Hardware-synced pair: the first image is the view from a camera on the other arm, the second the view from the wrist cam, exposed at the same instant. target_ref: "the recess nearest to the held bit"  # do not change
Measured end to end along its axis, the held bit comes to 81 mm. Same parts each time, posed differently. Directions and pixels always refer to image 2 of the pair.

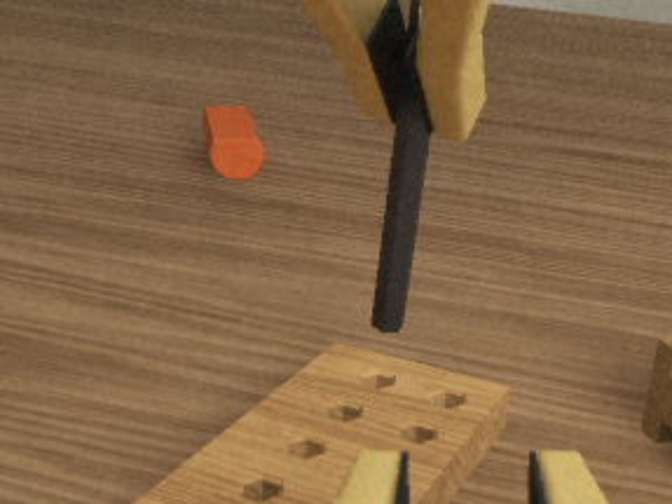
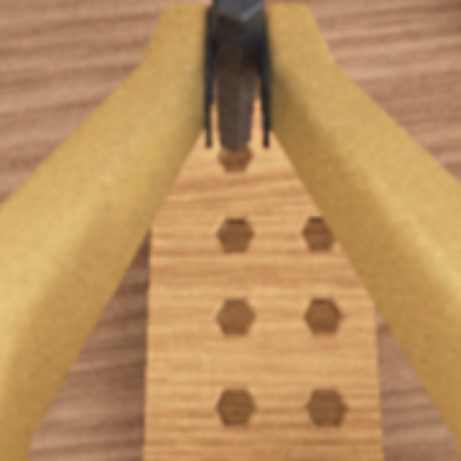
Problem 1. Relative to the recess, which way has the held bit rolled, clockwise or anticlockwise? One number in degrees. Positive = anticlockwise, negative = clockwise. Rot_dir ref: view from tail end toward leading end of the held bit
-20.5

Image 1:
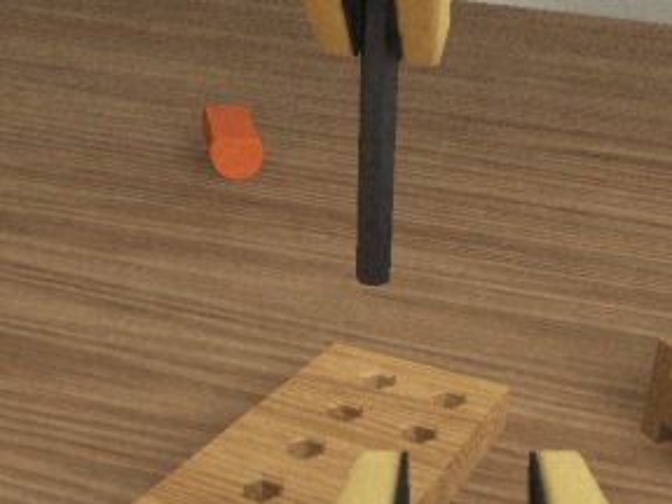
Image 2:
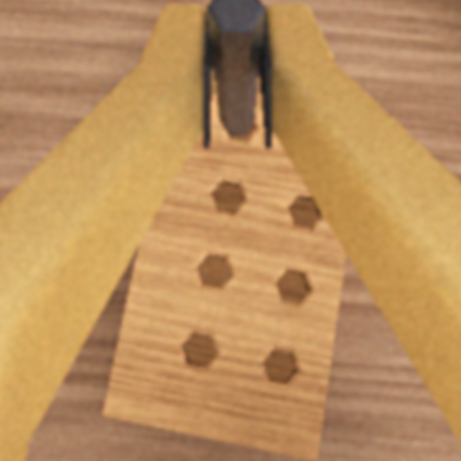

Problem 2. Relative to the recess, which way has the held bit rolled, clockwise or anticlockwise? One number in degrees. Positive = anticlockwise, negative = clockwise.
+10.8

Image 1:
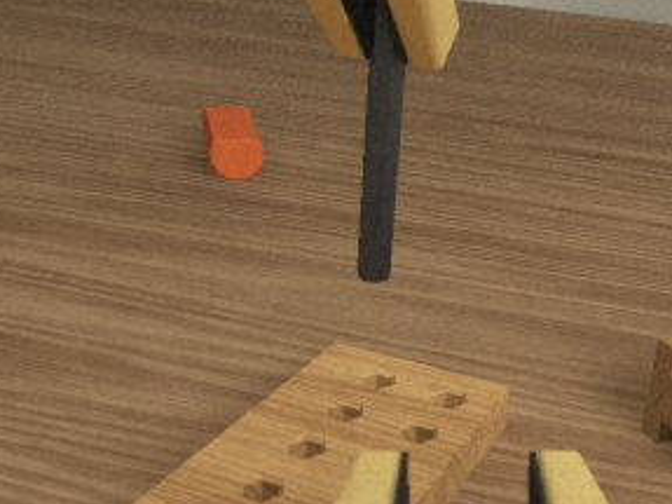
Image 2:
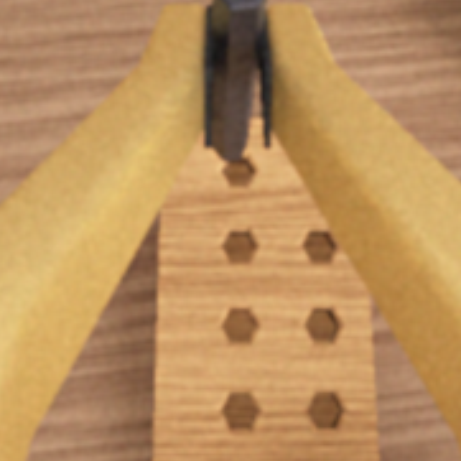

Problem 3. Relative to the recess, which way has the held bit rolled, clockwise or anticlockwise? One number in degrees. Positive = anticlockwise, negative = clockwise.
+8.8

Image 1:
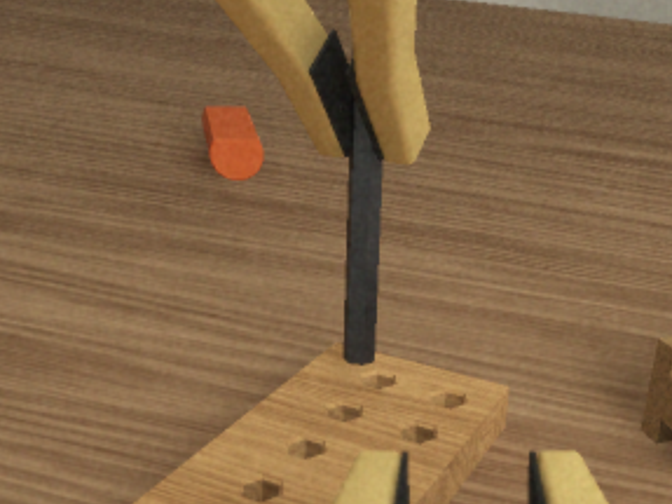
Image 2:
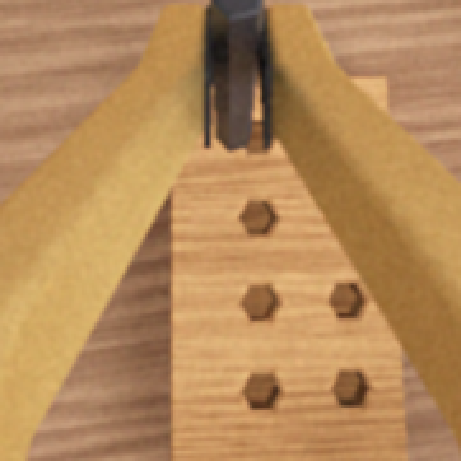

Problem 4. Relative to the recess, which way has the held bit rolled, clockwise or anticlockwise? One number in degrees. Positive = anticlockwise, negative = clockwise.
+11.8

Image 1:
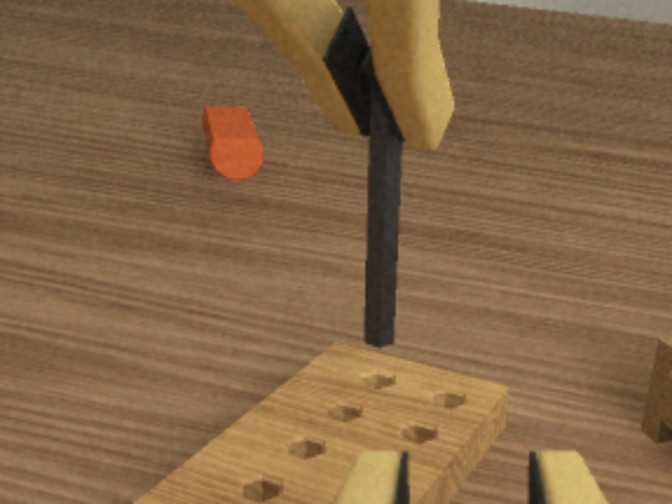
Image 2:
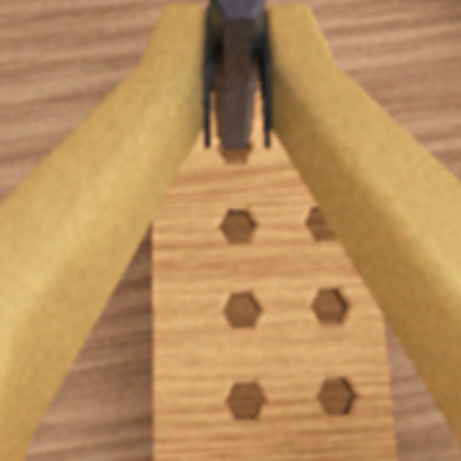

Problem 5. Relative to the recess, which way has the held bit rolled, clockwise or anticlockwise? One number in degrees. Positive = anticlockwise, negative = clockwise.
0.0
